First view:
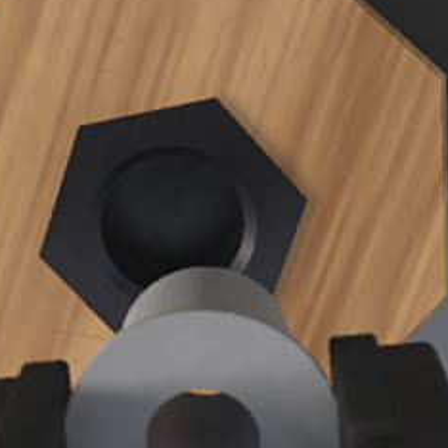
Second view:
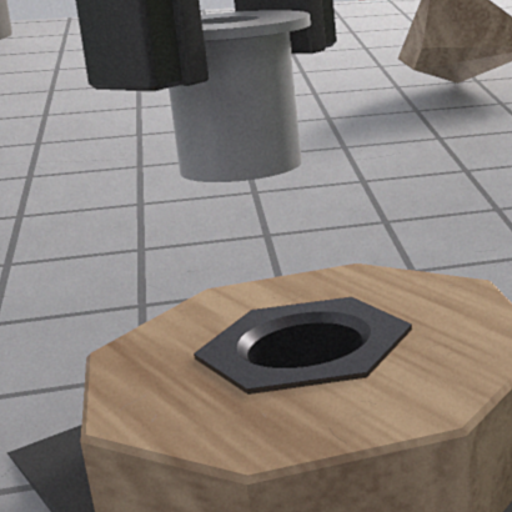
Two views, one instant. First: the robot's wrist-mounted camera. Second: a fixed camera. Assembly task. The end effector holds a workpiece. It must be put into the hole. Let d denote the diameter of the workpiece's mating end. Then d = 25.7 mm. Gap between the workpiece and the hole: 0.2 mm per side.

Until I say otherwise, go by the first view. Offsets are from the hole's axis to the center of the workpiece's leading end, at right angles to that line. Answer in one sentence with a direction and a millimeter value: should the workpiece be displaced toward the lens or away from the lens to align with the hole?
It should be displaced 7.0 mm toward the lens.
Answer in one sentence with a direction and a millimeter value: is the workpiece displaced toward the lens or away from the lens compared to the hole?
It is displaced 7.0 mm away from the lens.
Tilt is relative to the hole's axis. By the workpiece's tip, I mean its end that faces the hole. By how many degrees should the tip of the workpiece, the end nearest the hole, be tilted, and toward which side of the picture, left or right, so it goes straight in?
2.1° to the left
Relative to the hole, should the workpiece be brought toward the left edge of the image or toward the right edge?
It should be brought toward the left edge.
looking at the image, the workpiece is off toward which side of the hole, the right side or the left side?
the right side
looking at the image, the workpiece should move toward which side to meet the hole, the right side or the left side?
the left side
